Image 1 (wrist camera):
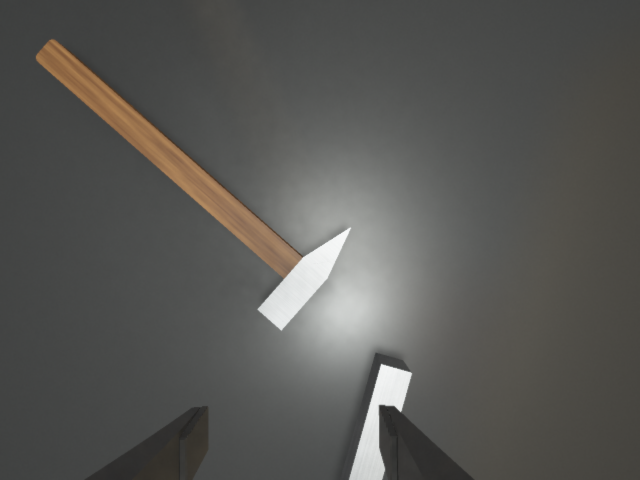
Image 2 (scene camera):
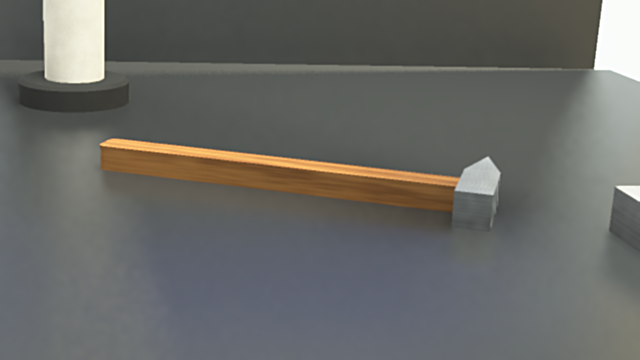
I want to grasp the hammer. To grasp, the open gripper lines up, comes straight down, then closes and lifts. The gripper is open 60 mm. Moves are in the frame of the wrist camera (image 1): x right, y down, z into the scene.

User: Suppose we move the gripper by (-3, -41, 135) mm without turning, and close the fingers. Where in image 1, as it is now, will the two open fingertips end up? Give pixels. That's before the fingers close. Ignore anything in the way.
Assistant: (260, 275) and (344, 275)

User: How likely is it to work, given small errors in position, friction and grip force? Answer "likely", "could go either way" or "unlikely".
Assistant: likely

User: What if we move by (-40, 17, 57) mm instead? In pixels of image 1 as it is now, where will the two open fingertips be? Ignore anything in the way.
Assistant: (161, 404) and (280, 403)

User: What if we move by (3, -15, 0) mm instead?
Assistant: (218, 385) and (388, 383)
